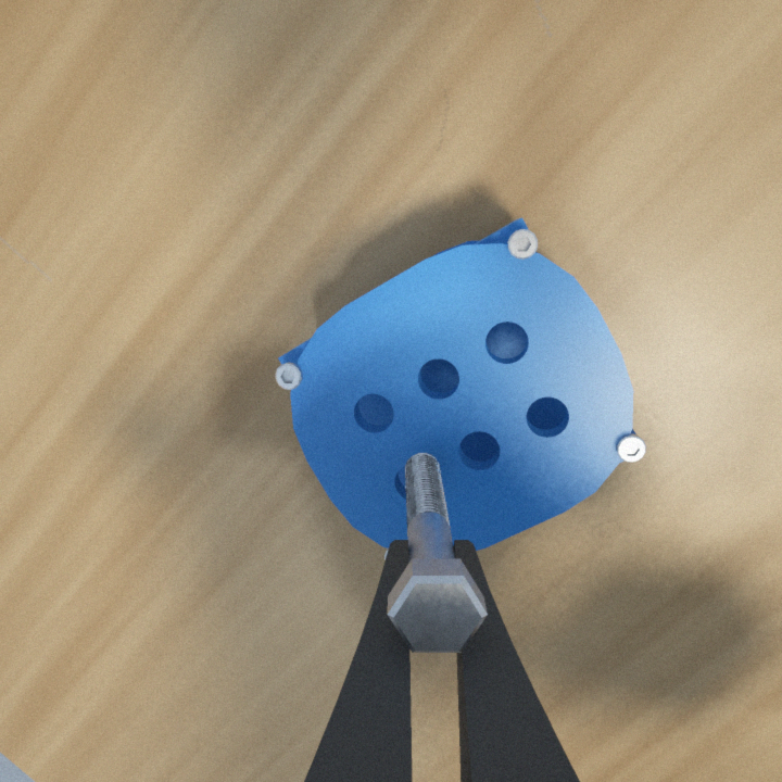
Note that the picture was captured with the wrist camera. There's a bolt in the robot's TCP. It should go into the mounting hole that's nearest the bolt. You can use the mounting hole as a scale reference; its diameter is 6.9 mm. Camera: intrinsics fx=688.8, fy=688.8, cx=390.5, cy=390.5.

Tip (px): x=422, y=468
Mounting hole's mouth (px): x=414, y=483
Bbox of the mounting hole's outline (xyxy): [394, 464, 434, 501]
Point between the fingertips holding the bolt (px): x=430, y=545
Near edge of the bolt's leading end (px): x=426, y=452
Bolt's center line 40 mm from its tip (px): x=435, y=597
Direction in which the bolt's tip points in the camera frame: [0.01, -0.25, 0.97]
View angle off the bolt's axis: 21 degrees
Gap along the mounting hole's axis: 1.8 mm
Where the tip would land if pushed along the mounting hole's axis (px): x=423, y=464
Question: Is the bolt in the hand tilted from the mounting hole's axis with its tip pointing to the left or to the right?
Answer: Left
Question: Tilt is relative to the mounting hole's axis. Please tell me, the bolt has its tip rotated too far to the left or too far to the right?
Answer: Too far to the left.
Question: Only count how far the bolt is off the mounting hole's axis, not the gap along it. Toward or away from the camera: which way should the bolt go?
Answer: Away from the camera
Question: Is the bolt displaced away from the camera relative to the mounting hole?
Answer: No
